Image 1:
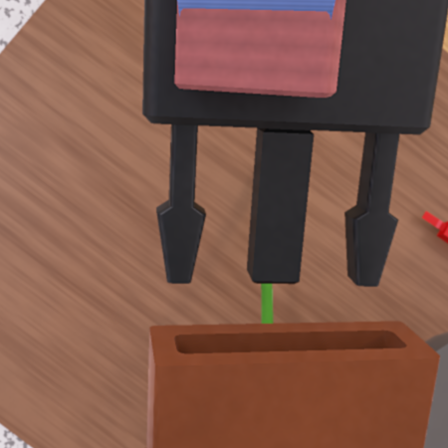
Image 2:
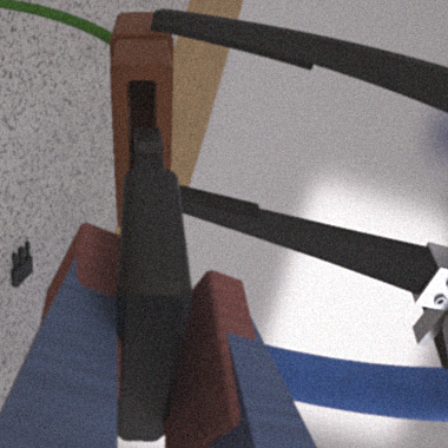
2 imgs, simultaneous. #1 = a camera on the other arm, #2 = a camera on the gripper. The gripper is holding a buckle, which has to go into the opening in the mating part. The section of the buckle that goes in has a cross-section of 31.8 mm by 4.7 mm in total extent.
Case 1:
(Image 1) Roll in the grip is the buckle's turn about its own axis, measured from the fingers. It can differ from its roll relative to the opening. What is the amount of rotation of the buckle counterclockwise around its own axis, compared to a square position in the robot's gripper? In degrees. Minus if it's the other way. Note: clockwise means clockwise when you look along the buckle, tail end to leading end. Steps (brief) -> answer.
Across its leading end, its midline runs from [166, 277] to [373, 280]
Square in the fingers, that would run from [173, 263] to [380, 295]
So it's rolled about 23° counterclockwise
Answer: +23

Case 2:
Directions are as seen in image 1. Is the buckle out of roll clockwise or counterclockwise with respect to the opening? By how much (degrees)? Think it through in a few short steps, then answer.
Across its leading end, its midline runs from [166, 277] to [373, 280]
Matched to the opening, that would run from [167, 279] to [371, 278]
So it's rolled about 4° clockwise
Answer: clockwise, 4 degrees

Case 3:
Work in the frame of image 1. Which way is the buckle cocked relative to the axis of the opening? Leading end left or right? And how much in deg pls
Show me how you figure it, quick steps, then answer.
Leading end at [272, 278]
20 mm back along its center line: [284, 130]
If it were straight, that would be at [284, 130]
The difference has a component of 0.0 px right
At about 7.97 px/mm, that's 0.0 / 7.97 = 0.0 mm
Its tail end leans asin(0.0 / 20) = 0° that way
Answer: 0 degrees

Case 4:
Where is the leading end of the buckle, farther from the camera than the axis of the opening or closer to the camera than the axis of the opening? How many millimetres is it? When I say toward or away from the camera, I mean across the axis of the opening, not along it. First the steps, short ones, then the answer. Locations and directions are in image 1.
Image 1: leading end at [272, 278], opening at [291, 341]
Image 2: leading end at [143, 192], opening at [142, 153]
Let g be the gap along the axis, d the offset away from image 1's camera, and s the offset to the right in image 1
s ≈ -3.4 mm
In image 1 it looks 8.0 mm out along the axis: 0.91 g + 0.42 d + 0.01 s = 8.0
In image 2 it looks 0.2 mm across the axis (right is positive): -0.95 d + 0.3 s = 0.2
Solving: g = 9.4 mm, d = -1.3 mm
Answer: closer, 1.3 mm
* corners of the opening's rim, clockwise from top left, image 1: [173, 334], [391, 330], [409, 347], [177, 354]
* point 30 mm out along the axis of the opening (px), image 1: [312, 126]
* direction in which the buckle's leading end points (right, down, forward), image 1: [-0.05, 0.96, 0.29]
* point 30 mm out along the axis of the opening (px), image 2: [143, 244]
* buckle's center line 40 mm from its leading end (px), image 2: [145, 360]
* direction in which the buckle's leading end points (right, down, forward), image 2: [-0.02, -0.56, 0.83]
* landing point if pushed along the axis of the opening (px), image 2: [143, 168]
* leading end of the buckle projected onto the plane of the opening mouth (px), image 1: [266, 342]

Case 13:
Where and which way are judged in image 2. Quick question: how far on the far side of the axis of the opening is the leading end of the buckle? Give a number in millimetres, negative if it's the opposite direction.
+3.7

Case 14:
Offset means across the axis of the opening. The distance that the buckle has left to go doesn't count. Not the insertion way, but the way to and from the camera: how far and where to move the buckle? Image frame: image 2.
3.7 mm closer to the camera
